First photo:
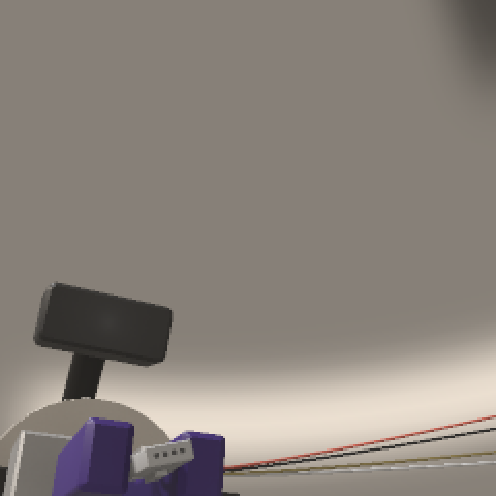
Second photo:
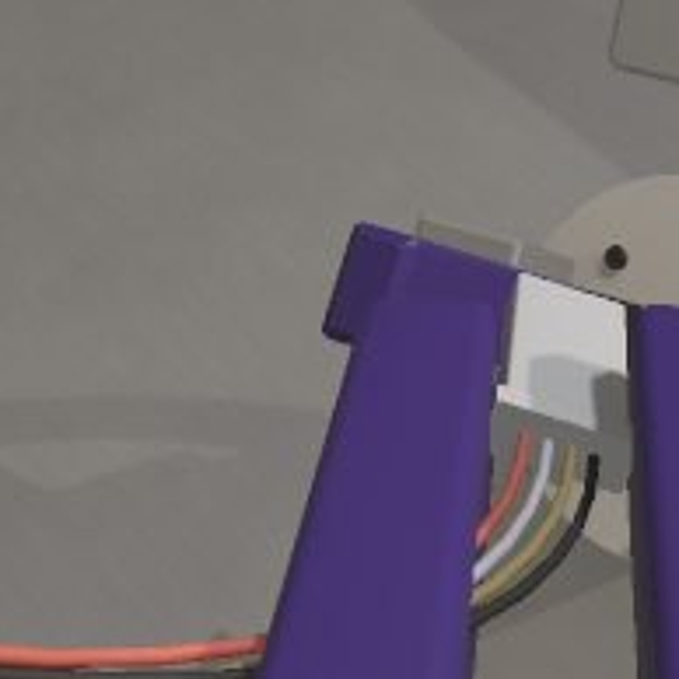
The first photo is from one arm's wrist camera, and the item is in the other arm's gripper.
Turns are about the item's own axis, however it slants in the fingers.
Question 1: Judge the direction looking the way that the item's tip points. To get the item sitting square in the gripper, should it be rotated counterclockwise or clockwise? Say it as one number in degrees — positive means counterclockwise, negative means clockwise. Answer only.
+18
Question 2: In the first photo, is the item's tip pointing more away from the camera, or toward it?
Toward
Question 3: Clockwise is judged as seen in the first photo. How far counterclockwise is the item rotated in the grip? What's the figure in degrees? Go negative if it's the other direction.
+18
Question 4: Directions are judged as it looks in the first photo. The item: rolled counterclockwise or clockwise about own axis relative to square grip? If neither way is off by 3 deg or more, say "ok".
Counterclockwise
